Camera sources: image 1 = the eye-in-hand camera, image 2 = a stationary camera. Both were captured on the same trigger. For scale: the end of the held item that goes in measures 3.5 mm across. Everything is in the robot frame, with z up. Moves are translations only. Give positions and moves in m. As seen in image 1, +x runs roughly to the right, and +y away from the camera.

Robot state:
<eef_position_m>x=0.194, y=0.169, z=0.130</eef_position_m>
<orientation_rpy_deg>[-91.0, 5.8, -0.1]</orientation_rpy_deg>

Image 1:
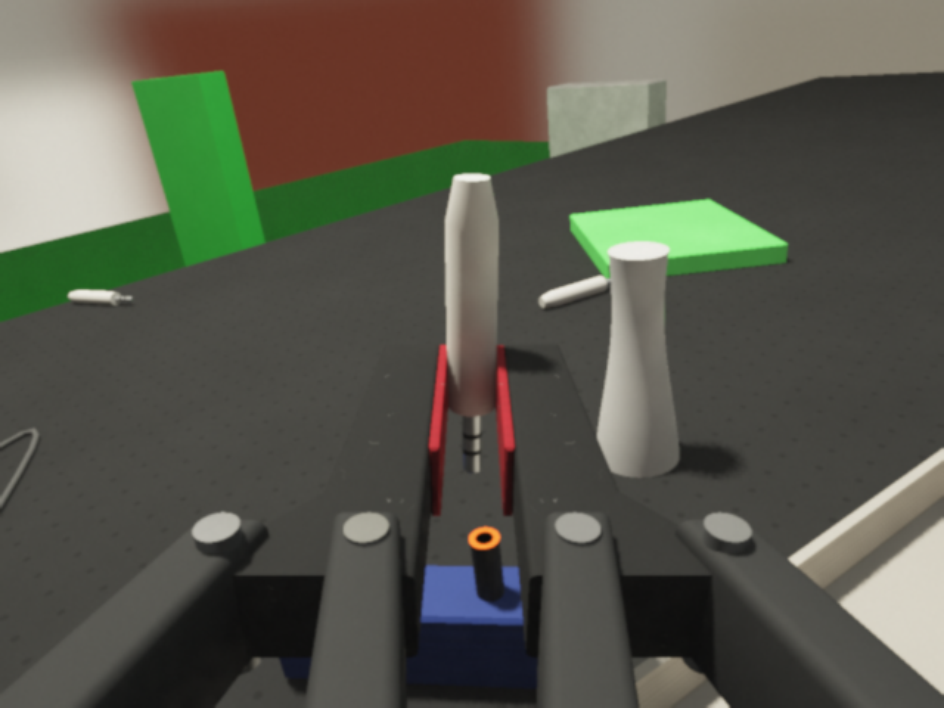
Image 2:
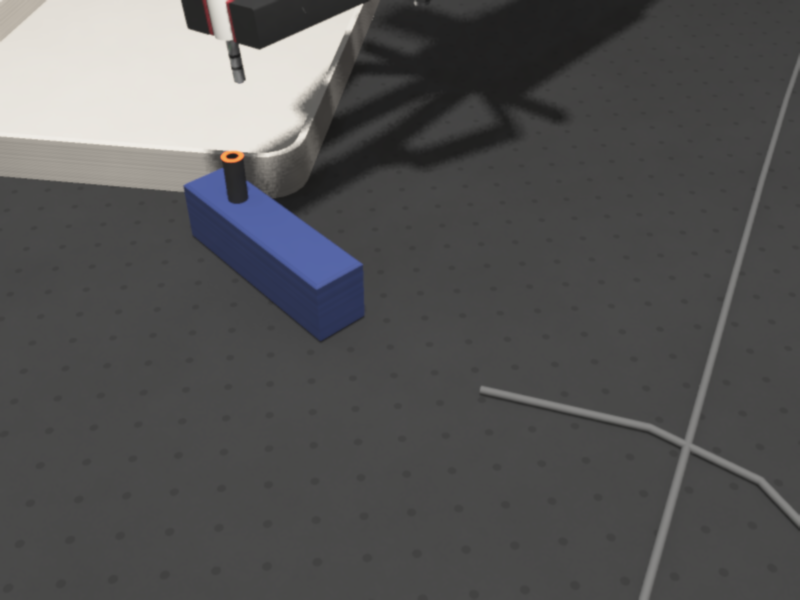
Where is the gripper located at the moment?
x=0.194, y=0.169, z=0.130

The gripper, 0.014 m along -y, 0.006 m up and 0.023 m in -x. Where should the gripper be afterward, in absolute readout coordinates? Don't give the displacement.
x=0.171, y=0.155, z=0.136
